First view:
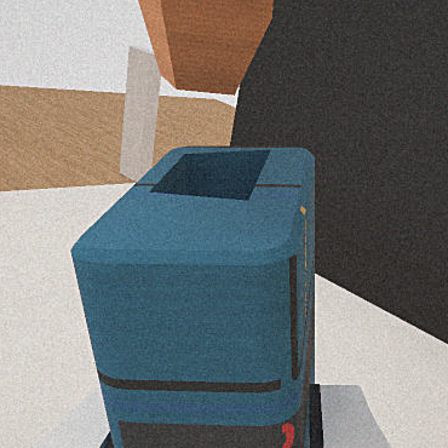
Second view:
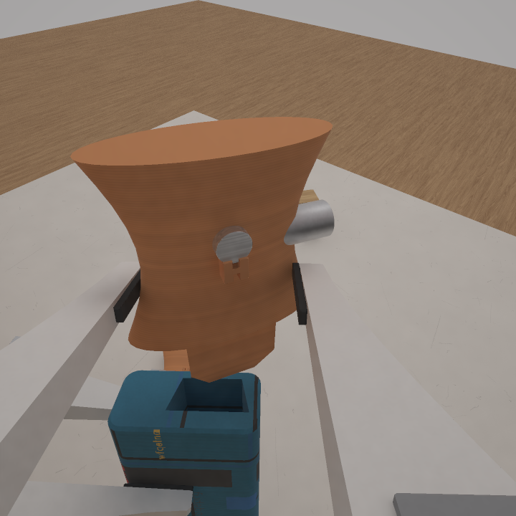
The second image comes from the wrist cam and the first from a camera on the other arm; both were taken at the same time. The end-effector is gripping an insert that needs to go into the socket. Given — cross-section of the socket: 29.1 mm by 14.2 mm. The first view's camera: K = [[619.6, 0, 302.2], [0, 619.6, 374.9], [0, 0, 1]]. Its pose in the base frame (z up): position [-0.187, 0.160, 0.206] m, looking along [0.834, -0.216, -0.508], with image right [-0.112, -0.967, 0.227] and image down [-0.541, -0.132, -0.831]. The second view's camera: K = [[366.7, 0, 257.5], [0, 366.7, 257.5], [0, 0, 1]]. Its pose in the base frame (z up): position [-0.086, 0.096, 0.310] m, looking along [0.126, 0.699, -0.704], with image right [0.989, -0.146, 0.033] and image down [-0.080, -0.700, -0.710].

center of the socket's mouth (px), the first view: (214, 171)
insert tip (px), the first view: (194, 83)
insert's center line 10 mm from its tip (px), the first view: (195, 7)
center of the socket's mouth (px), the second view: (209, 394)
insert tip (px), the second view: (228, 365)
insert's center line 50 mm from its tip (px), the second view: (221, 253)
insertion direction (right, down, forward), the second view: [-0.01, 0.86, 0.52]
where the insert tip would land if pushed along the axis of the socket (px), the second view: (229, 387)
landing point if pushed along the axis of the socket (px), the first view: (201, 160)
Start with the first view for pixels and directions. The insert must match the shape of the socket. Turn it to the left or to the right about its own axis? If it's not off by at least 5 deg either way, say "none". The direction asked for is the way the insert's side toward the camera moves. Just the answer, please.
left
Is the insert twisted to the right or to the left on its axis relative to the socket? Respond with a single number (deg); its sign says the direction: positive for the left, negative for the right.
-24
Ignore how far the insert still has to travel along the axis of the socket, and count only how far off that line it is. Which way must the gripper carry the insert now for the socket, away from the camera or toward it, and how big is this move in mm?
Toward the camera, 7 mm.
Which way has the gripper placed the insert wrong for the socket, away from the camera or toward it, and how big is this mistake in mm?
Away from the camera, 7 mm.
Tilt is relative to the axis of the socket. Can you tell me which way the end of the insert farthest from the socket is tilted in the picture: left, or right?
Right
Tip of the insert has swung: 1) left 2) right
1
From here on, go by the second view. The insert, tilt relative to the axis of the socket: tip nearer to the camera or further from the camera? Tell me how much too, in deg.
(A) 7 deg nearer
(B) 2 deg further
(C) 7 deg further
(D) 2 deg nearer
C
